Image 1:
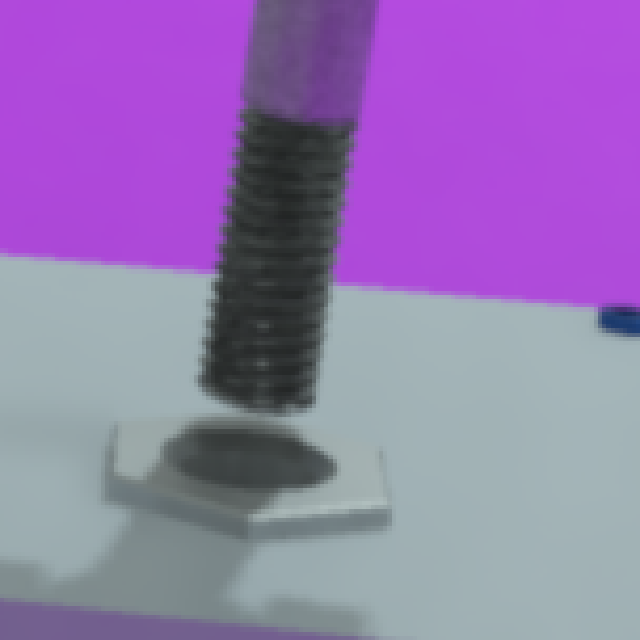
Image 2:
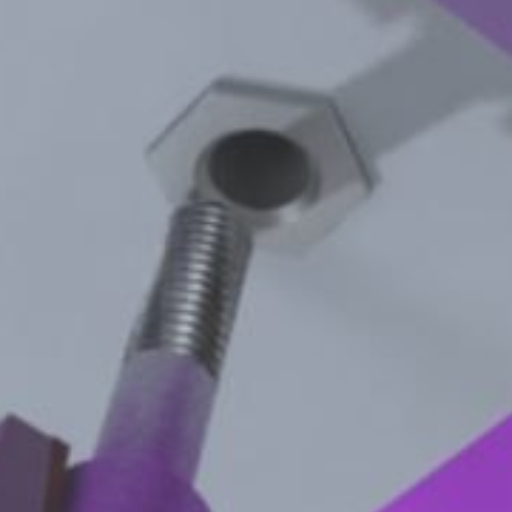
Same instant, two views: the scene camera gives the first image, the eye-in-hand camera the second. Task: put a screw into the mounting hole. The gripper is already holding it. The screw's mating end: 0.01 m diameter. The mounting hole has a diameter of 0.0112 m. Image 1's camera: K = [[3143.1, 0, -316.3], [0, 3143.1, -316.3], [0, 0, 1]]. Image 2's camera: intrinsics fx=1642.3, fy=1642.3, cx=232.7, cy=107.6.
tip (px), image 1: [255, 394]
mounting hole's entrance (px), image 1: [248, 459]
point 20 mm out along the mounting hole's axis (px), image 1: [264, 212]
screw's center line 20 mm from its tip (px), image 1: [292, 157]
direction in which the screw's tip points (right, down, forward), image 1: [-0.13, 0.98, 0.13]
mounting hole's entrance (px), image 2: [257, 178]
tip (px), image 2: [209, 233]
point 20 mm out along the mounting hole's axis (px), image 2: [240, 308]
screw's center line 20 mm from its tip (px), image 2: [175, 357]
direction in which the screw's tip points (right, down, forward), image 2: [0.16, -0.55, 0.82]
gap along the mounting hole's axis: 2.8 mm
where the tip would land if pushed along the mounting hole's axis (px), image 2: [212, 216]
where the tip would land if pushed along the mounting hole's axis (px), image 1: [252, 427]
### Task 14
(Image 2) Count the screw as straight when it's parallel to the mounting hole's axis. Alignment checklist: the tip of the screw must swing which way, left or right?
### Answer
left
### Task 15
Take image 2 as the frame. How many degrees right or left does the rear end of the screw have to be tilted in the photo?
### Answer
4° right.
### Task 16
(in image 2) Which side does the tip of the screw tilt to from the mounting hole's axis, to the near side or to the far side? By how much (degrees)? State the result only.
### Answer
far side, 3 degrees
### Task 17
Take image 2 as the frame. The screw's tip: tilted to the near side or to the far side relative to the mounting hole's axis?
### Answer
far side
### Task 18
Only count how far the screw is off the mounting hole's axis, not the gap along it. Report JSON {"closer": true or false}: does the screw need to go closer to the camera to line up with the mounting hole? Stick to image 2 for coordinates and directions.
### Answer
{"closer": true}
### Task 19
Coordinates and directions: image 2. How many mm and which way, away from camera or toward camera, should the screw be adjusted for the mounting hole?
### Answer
6.3 mm toward the camera.
